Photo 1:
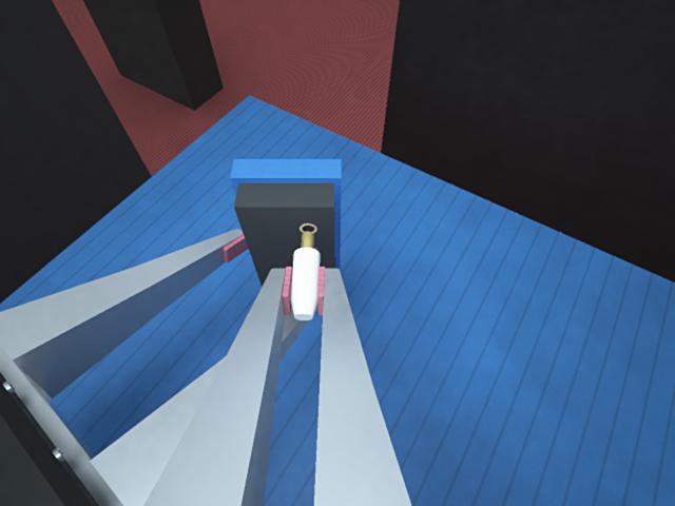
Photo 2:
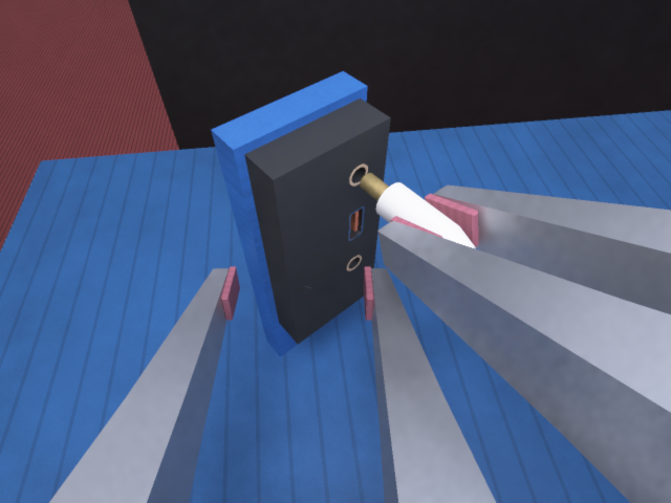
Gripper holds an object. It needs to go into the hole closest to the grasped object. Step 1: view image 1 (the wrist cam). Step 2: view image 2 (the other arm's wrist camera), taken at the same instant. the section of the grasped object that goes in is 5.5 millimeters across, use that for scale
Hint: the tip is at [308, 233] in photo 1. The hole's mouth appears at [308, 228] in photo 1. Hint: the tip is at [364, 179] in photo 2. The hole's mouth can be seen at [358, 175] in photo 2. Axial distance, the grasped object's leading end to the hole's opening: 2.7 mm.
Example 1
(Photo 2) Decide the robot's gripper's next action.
It's lined up and straight, so slide it straight in.

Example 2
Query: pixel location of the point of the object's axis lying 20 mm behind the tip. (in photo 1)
[306, 273]

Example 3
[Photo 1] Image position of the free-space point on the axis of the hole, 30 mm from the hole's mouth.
[305, 289]

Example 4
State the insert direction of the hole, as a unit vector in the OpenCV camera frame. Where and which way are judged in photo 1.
[0.00, -0.85, 0.53]

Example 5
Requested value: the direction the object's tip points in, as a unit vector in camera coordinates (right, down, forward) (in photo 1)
[0.01, -0.85, 0.53]

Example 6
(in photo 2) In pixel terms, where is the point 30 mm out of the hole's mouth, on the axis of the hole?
[432, 231]

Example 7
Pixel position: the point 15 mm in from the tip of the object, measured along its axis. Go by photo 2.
[399, 206]

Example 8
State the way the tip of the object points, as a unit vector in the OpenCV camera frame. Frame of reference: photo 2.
[-0.64, -0.60, 0.48]

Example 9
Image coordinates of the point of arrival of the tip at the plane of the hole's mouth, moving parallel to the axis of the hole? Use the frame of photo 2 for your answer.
[358, 174]

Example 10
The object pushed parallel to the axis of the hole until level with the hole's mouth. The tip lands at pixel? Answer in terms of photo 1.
[308, 228]
